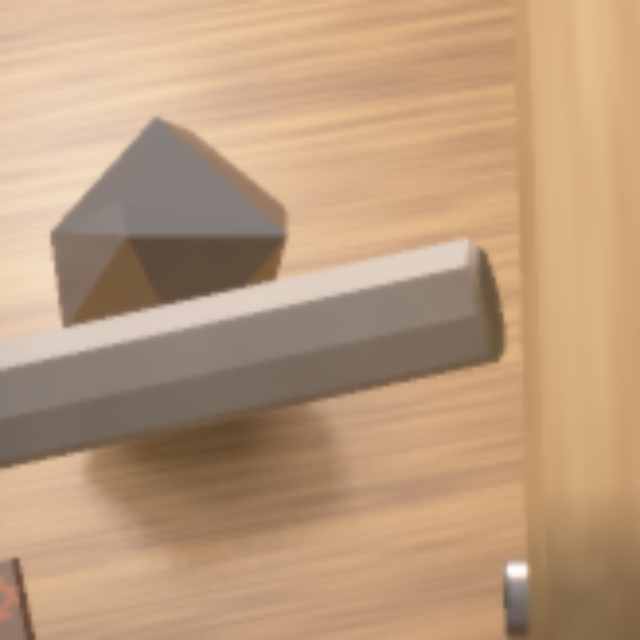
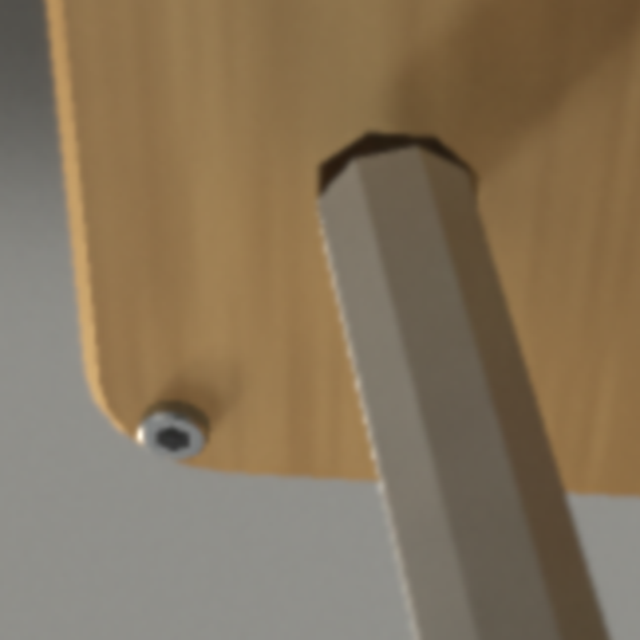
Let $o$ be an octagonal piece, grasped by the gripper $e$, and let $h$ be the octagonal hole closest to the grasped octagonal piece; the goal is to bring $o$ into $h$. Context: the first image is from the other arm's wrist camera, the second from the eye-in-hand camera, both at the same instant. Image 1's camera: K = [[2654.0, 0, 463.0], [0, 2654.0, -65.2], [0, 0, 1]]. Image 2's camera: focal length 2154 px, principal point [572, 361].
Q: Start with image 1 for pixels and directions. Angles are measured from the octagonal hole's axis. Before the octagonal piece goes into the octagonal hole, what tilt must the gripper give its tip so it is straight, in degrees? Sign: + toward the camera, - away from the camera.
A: -8°

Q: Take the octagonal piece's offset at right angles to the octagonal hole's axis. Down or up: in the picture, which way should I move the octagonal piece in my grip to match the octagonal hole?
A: up

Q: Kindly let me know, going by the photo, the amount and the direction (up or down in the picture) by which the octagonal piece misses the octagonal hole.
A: Down, 0.8 mm

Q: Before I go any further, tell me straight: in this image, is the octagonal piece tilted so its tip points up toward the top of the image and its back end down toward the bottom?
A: Yes

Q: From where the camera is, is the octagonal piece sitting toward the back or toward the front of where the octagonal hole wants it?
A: front

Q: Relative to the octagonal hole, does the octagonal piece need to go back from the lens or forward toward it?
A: Back from the lens, 1.2 mm.

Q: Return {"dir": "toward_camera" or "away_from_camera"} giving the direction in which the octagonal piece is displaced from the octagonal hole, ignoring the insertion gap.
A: {"dir": "toward_camera"}
